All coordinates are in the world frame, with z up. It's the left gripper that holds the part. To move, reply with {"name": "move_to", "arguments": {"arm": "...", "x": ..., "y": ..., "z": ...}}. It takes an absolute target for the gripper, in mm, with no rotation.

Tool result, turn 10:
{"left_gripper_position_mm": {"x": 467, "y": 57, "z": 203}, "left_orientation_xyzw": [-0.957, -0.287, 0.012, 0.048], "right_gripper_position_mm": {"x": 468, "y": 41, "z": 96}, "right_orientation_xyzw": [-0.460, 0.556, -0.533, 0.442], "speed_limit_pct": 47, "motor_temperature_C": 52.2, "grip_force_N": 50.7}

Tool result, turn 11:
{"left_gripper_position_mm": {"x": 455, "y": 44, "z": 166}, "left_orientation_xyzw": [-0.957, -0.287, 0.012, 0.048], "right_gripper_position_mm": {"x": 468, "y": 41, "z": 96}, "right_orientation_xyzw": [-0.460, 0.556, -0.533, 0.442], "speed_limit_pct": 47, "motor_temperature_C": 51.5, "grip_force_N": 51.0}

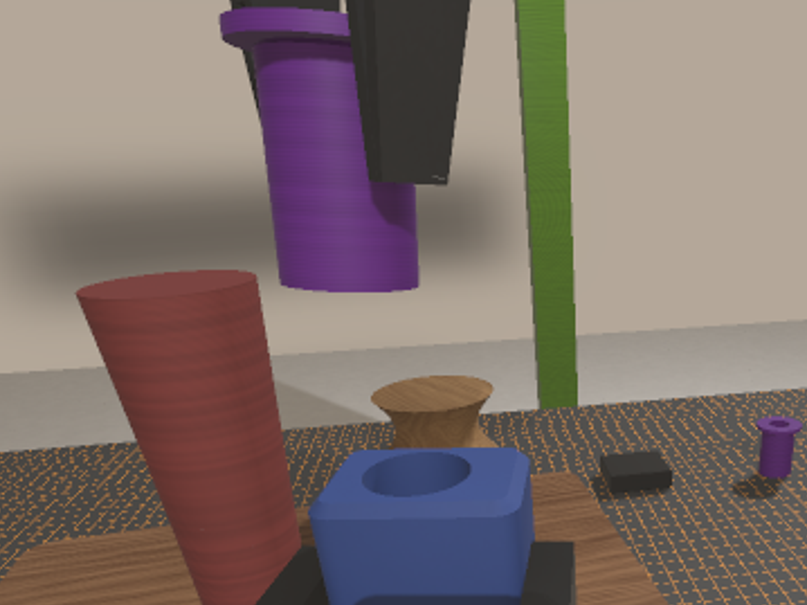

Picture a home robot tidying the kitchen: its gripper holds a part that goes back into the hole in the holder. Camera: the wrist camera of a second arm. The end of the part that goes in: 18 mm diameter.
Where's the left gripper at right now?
{"x": 455, "y": 44, "z": 166}
